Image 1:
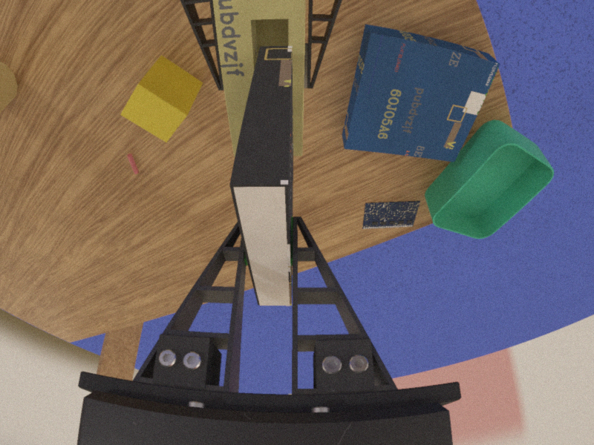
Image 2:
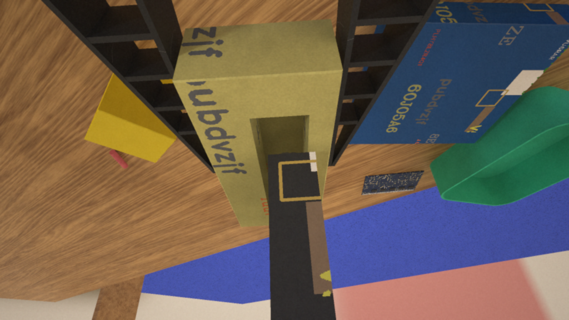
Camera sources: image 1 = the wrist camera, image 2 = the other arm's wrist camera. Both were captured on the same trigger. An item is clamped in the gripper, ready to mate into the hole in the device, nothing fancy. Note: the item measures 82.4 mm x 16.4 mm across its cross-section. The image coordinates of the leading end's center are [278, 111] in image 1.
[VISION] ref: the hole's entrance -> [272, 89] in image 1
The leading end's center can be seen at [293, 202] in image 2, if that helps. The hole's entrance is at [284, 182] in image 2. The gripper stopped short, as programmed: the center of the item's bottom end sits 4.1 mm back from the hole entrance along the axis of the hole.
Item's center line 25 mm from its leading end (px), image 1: [276, 136]
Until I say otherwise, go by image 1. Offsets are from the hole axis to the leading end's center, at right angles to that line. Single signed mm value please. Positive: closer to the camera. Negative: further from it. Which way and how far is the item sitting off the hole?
-12
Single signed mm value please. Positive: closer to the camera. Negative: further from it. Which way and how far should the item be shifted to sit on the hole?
12
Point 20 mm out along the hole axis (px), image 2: [287, 226]
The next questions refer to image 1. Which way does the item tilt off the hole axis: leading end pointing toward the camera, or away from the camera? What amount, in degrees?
Toward, 1°
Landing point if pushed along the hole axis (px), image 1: [278, 107]
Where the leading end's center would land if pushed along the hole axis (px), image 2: [293, 194]
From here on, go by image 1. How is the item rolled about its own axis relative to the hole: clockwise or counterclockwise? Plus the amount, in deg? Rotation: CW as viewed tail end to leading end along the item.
0°
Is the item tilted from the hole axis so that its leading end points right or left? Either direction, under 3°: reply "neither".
neither
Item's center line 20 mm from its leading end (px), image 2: [296, 245]
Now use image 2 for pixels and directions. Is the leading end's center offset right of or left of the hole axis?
Right
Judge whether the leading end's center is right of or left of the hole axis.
Right
